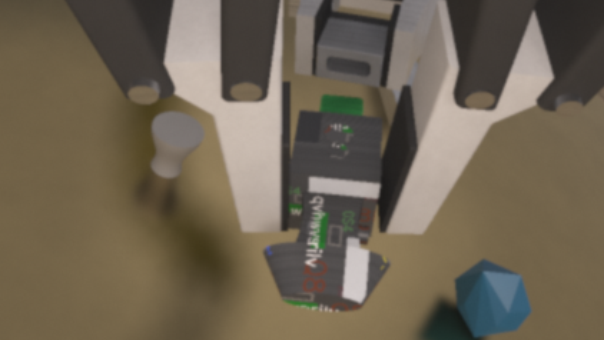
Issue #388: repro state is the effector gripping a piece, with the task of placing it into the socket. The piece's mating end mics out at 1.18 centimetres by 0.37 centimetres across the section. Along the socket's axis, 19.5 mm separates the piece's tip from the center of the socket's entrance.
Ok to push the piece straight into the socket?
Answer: Not yet. Tilt the piece's tail end 7° left, pivoting on its tip. Shift the piece 1.4 mm left and 1.4 mm away from the camera. Then guide it straight in.
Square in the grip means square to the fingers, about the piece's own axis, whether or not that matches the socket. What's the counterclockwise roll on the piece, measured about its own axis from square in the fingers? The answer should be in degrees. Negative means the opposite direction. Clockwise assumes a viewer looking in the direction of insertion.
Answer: 0
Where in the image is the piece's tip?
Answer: (342, 100)
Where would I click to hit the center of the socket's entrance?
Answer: (348, 66)
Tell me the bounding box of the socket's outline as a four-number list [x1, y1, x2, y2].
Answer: [326, 57, 370, 76]
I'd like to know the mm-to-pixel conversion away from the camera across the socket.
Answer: 2.7
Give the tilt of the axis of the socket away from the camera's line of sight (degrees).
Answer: 33°
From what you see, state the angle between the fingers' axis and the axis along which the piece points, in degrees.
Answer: 73°
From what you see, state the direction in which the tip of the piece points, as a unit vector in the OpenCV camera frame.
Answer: [0.11, -0.82, 0.56]
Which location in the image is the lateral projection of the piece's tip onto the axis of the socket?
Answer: (336, 103)
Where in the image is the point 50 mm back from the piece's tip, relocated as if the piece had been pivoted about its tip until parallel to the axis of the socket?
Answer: (300, 231)
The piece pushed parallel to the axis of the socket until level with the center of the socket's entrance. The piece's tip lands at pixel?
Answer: (353, 64)
